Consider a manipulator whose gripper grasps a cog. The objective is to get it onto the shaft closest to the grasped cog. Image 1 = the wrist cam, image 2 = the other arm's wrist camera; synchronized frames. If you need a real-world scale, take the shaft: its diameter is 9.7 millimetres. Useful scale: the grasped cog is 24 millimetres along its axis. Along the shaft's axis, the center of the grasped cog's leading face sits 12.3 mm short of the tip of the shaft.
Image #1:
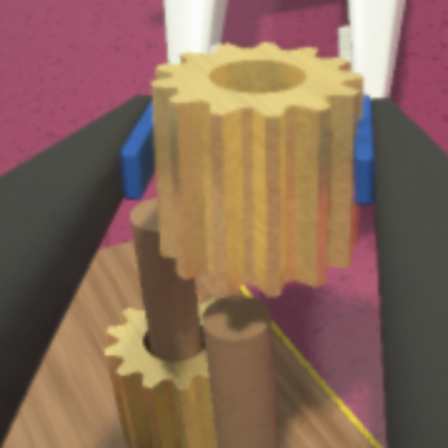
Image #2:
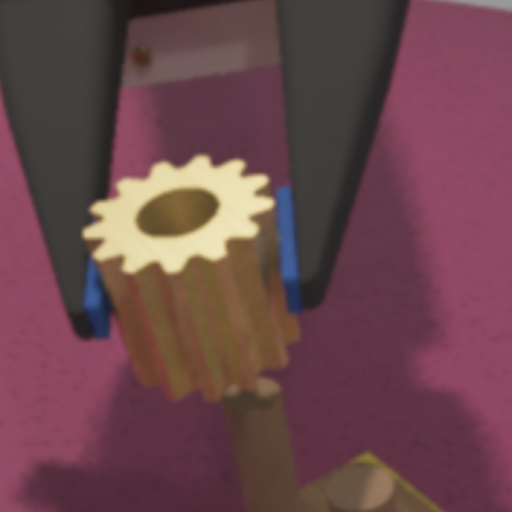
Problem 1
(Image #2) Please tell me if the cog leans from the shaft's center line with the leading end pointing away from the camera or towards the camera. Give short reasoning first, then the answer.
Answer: If it were straight, the cog would be seen about 56° from end-on
It's seen about 51° from end-on
Its back end leans 56 - 51 = 5° towards the camera, so its leading end points away from the camera
=> away

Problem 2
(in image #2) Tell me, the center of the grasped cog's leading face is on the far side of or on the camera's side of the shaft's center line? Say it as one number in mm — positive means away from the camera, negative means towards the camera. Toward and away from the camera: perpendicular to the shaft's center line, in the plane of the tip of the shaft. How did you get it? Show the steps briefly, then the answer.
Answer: Image #2: leading end at [214, 342], shaft at [251, 395]
Image #1: leading end at [259, 241], shaft at [236, 317]
Let g be the gap along the axis, d the offset away from image #2's camera, and s the offset to the right in image #2
s ≈ -3.9 mm
In image #2 it looks 9.1 mm out along the axis: 0.8 g + 0.6 d + 0.01 s = 9.1
In image #1 it looks 10.0 mm out along the axis: 0.75 g - 0.66 d + 0.02 s = 10.0
Solving: g = 12.4 mm, d = -1.2 mm
=> -1.2
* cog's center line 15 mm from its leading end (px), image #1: [258, 141]
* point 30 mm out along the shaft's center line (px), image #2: [217, 232]
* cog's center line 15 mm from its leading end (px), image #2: [192, 264]
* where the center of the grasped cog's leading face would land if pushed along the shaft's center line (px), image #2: [228, 405]
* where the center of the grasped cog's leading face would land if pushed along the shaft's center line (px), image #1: [263, 310]

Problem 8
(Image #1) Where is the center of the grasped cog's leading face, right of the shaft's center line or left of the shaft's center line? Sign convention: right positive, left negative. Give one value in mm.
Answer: 3.9

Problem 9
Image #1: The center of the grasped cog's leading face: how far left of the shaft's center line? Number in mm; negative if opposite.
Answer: -3.9
